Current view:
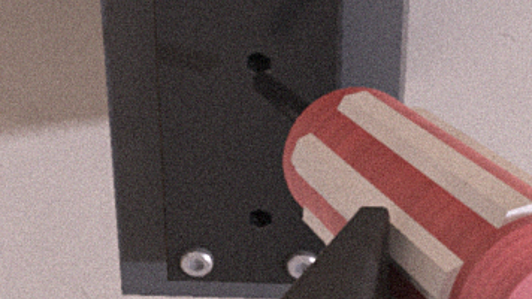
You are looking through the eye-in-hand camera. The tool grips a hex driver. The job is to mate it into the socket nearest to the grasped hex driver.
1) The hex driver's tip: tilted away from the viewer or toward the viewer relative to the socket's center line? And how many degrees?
Away, 24°
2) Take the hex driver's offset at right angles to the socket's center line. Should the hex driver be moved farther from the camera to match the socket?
Yes
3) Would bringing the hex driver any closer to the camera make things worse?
Yes
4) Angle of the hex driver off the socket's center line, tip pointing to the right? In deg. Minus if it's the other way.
-15
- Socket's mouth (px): (257, 64)
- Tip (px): (262, 81)
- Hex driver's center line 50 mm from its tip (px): (352, 155)
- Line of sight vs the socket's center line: 32°
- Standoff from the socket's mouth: 7.9 mm
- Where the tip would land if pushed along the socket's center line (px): (268, 56)
